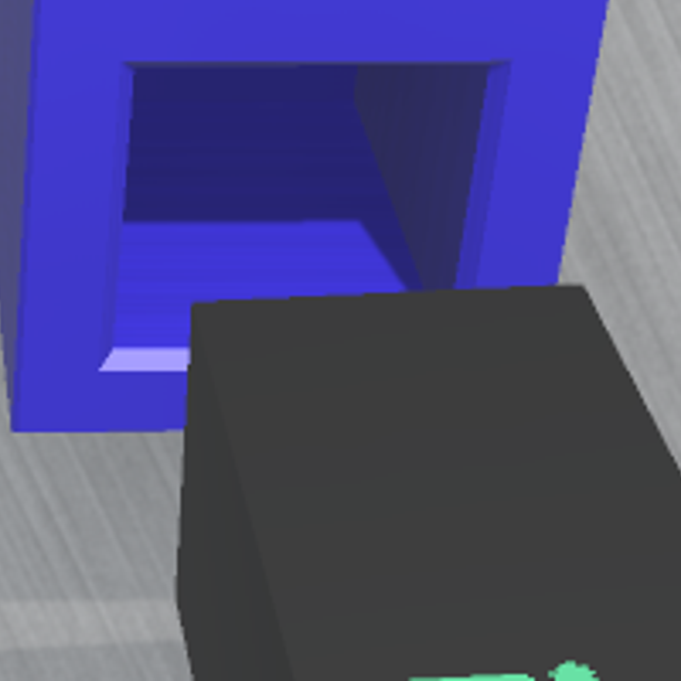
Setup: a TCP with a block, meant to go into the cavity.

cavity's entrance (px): (298, 221)
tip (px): (372, 445)
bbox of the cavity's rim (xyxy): [114, 74, 493, 359]
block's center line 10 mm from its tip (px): (418, 577)
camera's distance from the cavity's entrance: 15.0 cm
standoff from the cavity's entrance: 0.0195 m
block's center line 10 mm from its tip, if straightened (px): (413, 578)
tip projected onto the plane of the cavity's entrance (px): (306, 233)
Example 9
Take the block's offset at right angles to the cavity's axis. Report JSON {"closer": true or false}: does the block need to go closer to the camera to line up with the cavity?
{"closer": true}
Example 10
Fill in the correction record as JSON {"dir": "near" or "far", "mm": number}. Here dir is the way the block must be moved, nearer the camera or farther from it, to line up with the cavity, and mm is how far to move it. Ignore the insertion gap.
{"dir": "near", "mm": 1.1}
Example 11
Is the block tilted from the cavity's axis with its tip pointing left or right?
left
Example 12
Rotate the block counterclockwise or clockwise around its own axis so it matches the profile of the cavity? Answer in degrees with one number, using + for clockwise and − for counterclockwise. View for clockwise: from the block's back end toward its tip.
1.6
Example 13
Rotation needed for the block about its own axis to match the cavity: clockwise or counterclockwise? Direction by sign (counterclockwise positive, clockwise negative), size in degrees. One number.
-1.6
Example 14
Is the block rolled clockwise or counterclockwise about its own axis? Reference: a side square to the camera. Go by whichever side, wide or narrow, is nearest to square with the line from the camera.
clockwise
